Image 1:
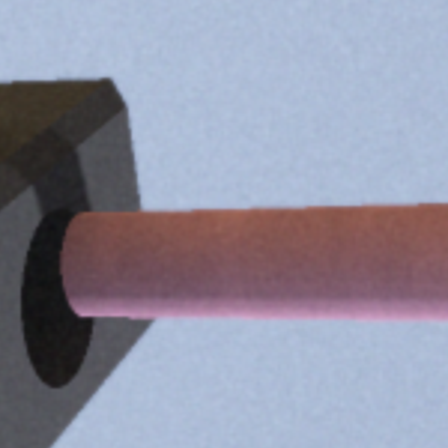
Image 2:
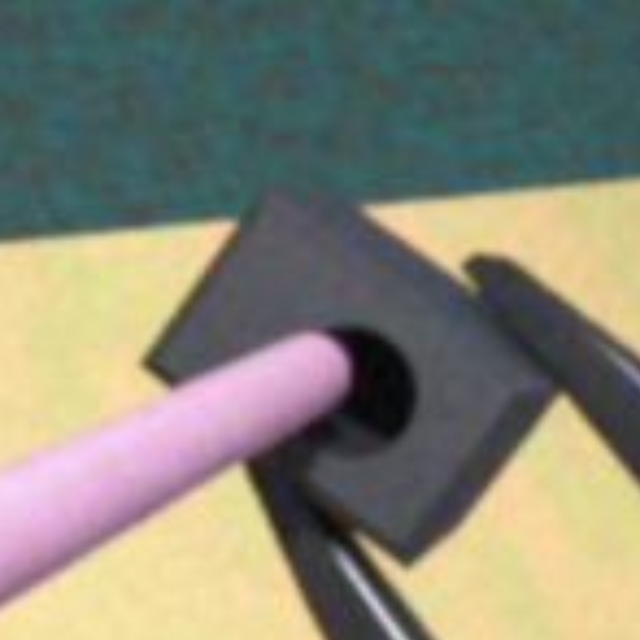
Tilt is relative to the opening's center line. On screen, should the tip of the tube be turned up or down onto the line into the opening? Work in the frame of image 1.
up

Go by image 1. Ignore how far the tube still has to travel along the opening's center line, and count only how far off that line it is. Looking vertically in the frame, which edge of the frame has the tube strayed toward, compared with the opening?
The top edge

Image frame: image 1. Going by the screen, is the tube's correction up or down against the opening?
The correction is down on the screen.

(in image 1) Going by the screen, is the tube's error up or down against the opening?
The error is up on the screen.

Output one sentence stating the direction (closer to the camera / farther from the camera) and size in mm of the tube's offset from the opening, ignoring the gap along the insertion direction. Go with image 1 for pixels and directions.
The tube is 4 mm farther from the camera.

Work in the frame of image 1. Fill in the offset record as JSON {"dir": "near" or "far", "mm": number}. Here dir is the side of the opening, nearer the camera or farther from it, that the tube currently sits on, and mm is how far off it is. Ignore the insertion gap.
{"dir": "far", "mm": 4}

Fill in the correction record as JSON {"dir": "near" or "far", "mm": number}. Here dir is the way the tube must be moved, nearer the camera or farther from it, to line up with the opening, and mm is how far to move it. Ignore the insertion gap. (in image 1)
{"dir": "near", "mm": 4}

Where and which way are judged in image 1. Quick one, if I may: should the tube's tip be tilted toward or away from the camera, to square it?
Toward

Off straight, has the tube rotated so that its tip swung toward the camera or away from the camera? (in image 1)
Away from the camera

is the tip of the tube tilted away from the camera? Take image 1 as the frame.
yes
